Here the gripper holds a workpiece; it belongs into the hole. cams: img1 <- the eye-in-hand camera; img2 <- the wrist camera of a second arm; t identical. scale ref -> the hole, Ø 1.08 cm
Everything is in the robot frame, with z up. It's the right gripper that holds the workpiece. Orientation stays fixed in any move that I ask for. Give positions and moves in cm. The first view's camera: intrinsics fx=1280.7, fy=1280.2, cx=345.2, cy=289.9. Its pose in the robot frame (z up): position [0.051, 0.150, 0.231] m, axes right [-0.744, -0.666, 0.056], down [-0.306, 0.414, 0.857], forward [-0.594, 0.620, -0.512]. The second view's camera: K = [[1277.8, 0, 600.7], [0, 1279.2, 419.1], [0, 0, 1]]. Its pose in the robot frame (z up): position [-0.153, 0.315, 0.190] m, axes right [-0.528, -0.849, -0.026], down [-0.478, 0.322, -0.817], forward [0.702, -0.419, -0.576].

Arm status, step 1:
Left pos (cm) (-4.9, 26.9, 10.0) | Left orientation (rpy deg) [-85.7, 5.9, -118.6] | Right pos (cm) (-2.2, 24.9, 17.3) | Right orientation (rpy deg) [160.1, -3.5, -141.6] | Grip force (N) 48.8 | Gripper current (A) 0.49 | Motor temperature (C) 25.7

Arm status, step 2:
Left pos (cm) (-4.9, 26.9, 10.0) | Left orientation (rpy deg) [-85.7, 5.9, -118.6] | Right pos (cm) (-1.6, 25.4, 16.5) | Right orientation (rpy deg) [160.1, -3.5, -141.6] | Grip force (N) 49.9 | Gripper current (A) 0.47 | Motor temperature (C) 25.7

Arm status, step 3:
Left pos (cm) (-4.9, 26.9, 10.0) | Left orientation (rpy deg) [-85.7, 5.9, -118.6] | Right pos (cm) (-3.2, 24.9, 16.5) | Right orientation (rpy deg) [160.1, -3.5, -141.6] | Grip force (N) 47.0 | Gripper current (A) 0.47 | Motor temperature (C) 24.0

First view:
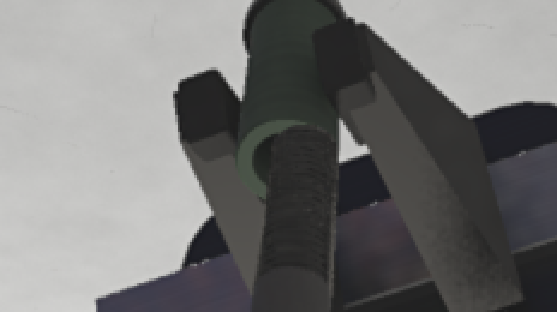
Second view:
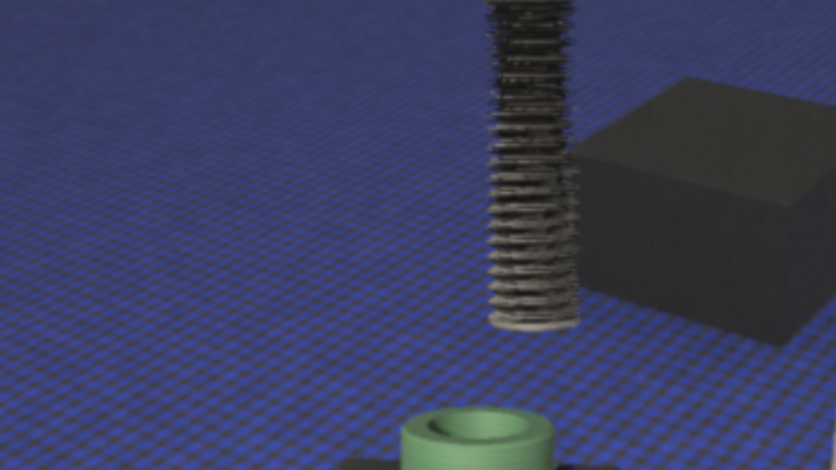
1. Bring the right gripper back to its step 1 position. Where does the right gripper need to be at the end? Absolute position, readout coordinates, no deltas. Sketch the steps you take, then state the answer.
Now at (-3.2, 24.9, 16.5)
Move by (1.0, 0.0, 0.8)
x: -3.2 + 1.0 = -2.2
y: 24.9 + 0.0 = 24.9
z: 16.5 + 0.8 = 17.3
Answer: (-2.2, 24.9, 17.3)
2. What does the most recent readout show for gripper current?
0.47 A
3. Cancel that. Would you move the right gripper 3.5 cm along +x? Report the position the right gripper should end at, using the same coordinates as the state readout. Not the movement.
(0.3, 24.9, 16.5)
